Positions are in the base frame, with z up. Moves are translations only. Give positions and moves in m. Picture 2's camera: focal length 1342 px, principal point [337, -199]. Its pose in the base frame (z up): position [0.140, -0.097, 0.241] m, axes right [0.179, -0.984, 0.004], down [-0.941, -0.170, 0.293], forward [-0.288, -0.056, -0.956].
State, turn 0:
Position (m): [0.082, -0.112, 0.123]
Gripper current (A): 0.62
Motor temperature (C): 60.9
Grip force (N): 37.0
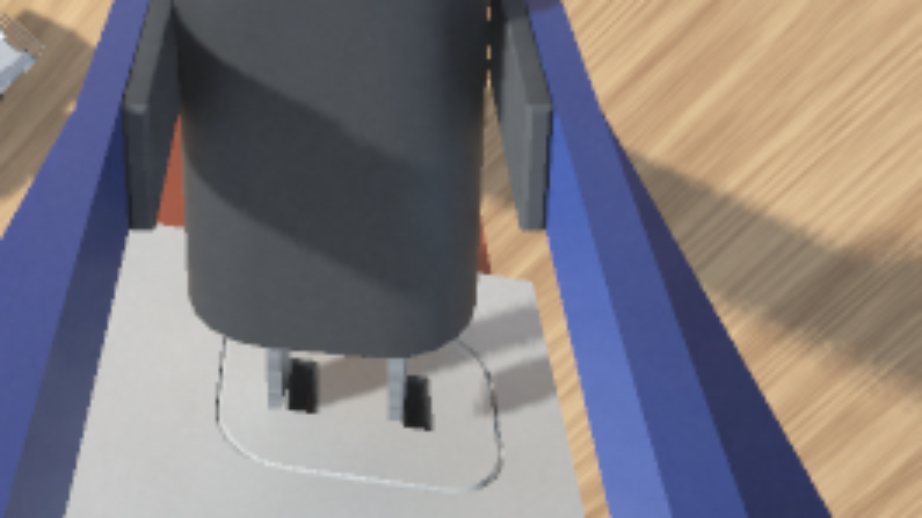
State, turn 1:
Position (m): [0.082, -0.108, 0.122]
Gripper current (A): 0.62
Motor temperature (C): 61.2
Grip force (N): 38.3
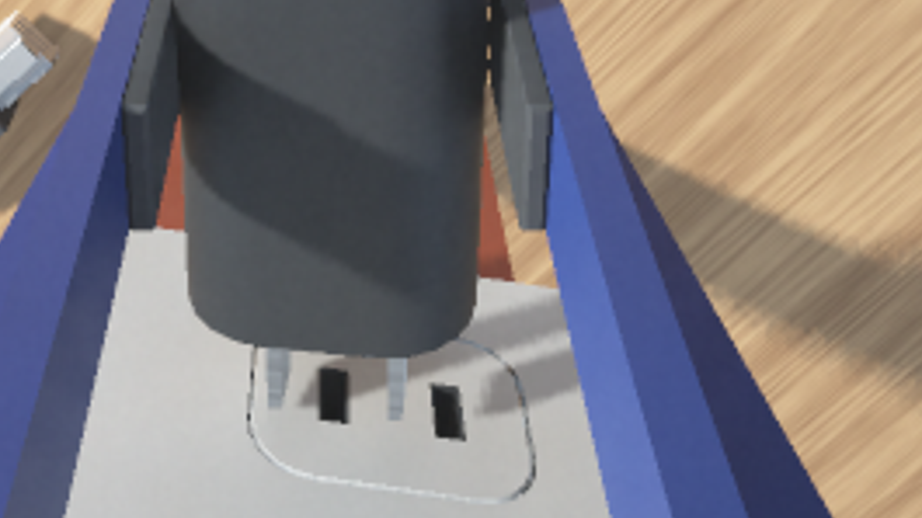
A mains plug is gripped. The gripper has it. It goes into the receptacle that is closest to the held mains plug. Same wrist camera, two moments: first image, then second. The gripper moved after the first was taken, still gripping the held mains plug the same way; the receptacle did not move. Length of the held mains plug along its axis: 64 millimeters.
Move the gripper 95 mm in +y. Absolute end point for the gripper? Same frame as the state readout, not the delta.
[0.082, -0.013, 0.122]
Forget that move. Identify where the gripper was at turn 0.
[0.082, -0.112, 0.123]
